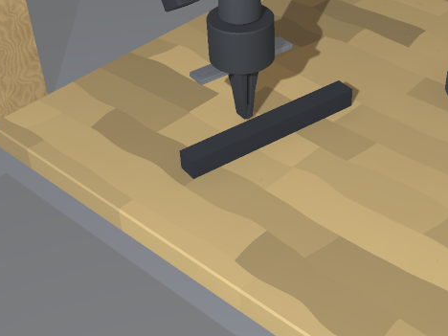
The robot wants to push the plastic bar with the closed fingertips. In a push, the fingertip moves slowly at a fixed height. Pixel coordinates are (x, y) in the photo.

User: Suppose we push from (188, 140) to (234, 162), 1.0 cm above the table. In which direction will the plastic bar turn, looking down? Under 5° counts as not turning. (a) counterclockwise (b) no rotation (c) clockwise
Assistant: a
